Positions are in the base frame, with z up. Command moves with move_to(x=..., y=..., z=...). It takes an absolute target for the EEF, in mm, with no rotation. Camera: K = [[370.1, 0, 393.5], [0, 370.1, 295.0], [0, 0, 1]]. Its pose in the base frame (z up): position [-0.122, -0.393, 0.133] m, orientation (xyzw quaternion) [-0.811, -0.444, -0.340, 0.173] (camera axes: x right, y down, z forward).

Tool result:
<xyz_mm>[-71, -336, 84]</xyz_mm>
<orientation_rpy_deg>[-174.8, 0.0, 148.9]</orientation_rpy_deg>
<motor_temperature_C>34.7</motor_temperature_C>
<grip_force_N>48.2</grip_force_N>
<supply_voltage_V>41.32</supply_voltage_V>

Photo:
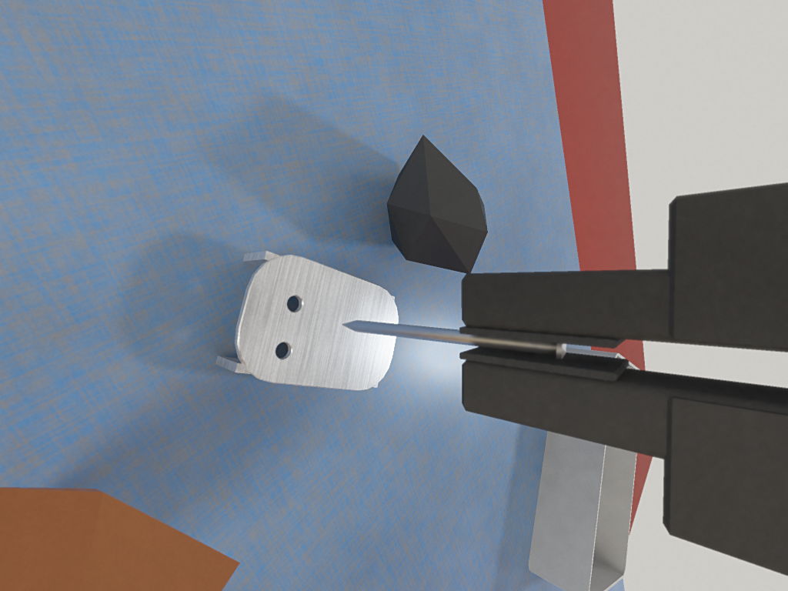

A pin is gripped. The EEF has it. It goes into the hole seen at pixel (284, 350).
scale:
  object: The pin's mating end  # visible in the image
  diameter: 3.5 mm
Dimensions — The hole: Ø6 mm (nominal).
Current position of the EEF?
[-71, -336, 84]

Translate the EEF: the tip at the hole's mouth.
move_to(x=-62, y=-344, z=53)
